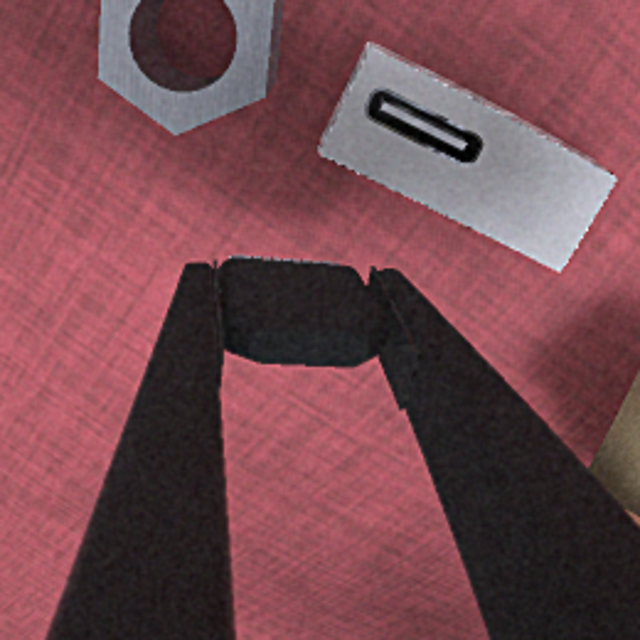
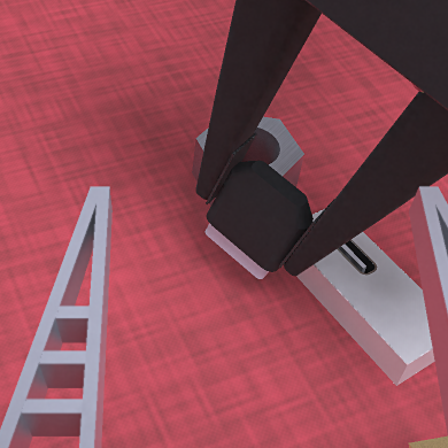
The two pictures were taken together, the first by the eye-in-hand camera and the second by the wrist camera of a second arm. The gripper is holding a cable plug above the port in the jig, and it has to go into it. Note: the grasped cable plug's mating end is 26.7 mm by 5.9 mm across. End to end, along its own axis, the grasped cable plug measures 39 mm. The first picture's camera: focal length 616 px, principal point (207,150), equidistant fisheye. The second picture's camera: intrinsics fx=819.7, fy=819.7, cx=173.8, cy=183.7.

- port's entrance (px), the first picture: (424,127)
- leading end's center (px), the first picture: (284,270)
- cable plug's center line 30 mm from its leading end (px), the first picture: (302,326)
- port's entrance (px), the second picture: (346,246)
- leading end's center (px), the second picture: (235,252)
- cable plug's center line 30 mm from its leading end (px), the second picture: (268,200)
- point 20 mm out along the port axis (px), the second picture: (358,210)
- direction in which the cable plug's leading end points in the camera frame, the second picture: [-0.31, 0.64, 0.71]
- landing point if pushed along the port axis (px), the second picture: (233,266)
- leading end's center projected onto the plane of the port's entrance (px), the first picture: (288,255)
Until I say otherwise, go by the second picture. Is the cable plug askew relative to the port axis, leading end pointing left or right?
left
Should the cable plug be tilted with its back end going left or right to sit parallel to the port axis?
left
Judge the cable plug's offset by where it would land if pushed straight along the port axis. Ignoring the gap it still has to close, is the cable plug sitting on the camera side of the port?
Yes
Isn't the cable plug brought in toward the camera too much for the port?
Yes
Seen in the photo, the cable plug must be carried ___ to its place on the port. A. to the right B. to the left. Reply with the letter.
A
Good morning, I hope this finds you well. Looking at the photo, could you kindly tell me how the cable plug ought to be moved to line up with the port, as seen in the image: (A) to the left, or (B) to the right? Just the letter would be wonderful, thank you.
B
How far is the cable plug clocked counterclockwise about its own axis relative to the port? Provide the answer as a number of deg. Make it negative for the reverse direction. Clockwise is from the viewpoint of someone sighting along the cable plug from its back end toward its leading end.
18
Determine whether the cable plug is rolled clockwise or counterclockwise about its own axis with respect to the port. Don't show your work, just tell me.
counterclockwise
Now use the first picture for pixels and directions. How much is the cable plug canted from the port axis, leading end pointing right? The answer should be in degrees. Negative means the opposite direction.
-13
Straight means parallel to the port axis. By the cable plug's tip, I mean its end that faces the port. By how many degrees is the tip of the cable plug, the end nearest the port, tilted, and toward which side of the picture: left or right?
13° to the left
